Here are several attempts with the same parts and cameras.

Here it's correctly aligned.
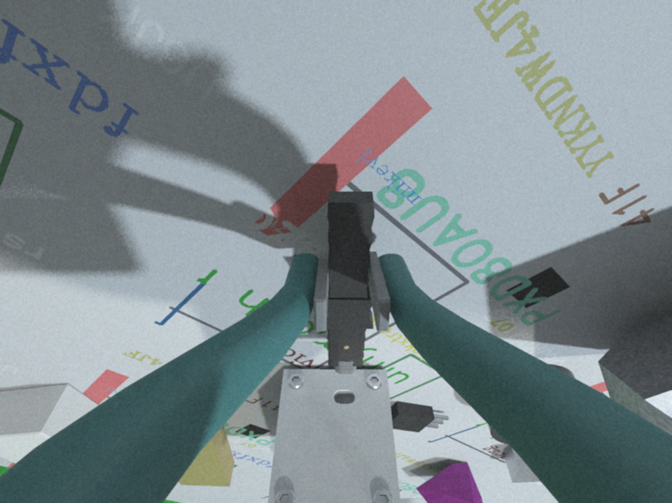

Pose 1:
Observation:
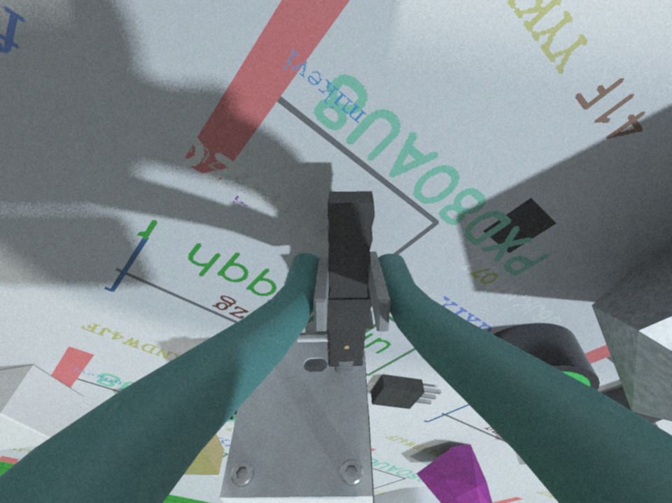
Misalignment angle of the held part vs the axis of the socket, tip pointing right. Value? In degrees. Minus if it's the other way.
-3
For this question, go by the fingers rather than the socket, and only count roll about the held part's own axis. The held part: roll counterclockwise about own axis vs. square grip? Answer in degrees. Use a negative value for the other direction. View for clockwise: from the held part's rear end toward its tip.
2
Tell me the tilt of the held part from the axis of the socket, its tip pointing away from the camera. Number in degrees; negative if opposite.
1
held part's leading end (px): (345, 368)
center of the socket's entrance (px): (315, 364)
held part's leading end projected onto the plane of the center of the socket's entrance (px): (345, 368)
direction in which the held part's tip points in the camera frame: [0.00, 0.73, 0.68]
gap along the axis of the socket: 0.4 mm

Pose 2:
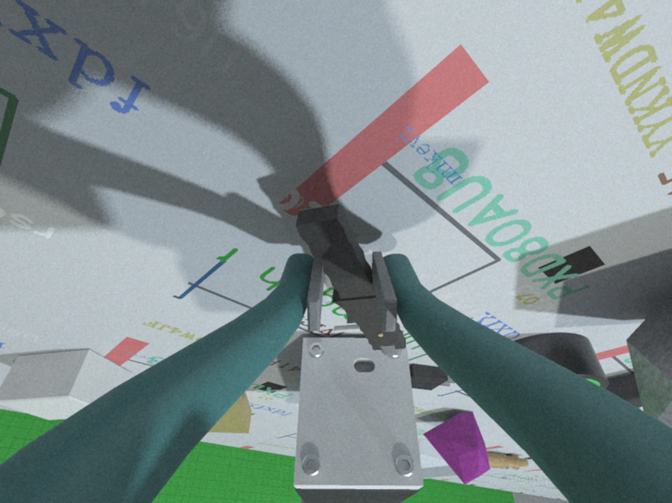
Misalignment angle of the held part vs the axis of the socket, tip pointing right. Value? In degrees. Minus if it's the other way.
19
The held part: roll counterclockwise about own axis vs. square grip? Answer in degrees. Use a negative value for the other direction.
-6
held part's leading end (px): (392, 349)
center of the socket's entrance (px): (364, 365)
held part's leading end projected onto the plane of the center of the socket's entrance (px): (387, 367)
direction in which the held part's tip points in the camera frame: [0.34, 0.60, 0.73]
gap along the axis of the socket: 16.7 mm

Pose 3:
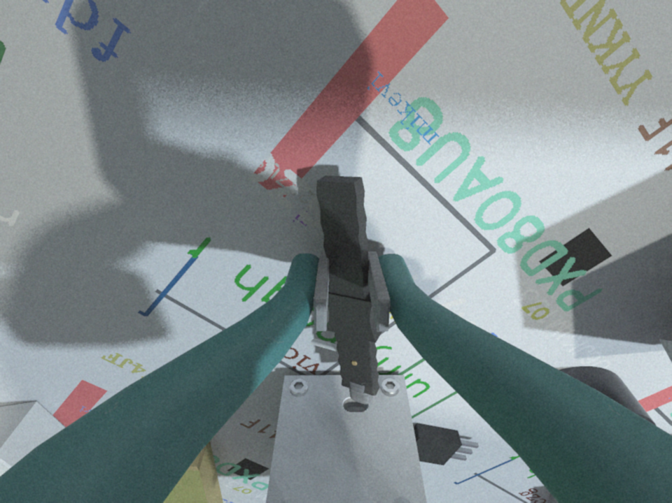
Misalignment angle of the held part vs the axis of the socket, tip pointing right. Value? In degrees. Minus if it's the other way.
5
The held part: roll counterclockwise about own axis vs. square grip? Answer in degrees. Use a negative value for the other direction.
-26
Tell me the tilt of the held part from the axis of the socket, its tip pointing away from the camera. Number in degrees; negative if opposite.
-5
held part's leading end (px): (361, 397)
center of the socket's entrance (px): (355, 404)
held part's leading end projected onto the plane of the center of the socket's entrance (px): (361, 406)
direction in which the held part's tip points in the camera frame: [0.10, 0.88, 0.46]
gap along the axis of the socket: 5.0 mm

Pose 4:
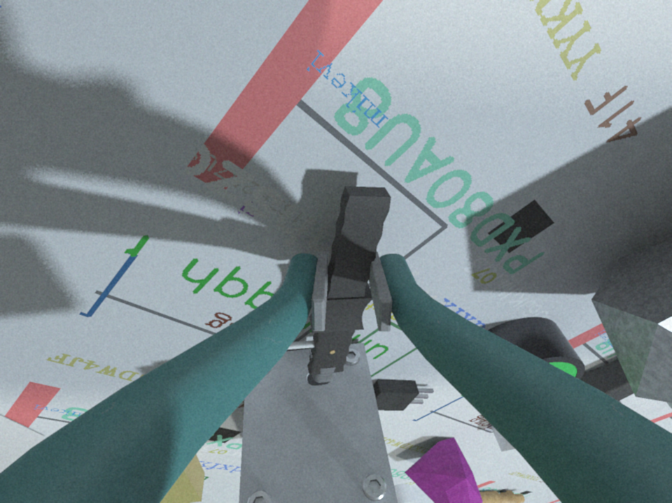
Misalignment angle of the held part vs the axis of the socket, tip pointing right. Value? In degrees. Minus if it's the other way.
-9
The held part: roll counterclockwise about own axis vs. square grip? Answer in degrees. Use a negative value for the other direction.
13
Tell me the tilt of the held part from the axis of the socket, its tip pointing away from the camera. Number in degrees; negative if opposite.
-4
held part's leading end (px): (323, 376)
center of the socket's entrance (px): (319, 377)
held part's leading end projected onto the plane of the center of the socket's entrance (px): (323, 377)
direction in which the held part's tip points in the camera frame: [-0.16, 0.78, 0.61]
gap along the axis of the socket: 0.8 mm

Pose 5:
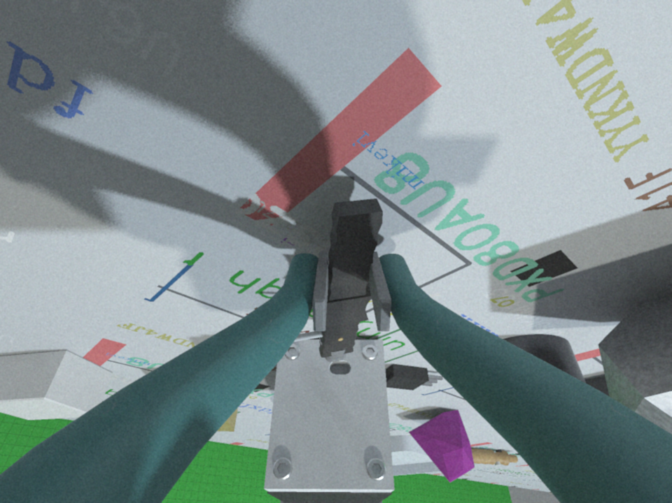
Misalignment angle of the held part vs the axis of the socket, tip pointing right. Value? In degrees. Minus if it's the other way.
-4
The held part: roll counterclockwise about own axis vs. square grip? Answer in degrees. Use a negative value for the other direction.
14
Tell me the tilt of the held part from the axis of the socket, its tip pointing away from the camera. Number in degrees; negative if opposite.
-4
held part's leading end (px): (335, 355)
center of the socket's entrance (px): (340, 367)
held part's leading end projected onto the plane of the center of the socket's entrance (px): (335, 369)
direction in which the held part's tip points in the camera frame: [-0.07, 0.65, 0.75]
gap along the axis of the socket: 14.0 mm
